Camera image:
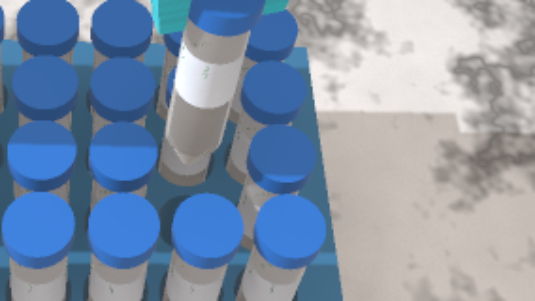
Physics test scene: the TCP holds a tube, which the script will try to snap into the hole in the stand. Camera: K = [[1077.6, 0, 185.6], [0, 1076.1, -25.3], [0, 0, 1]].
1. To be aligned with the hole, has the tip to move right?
Yes

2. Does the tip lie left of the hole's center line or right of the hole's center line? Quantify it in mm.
4.0 mm left

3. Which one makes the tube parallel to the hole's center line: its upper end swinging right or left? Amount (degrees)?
1° left

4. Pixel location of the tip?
[188, 158]

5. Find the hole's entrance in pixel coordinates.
[187, 223]

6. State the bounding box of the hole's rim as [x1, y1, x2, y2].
[156, 195, 218, 251]

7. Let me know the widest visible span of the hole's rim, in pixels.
63

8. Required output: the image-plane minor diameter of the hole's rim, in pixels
56

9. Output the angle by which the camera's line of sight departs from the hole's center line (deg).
28

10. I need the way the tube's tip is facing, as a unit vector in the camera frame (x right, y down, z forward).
[-0.12, 0.65, 0.76]

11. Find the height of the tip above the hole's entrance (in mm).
37.9

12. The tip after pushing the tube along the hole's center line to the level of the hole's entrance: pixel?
[175, 221]

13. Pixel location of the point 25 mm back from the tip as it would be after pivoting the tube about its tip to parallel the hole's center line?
[197, 110]
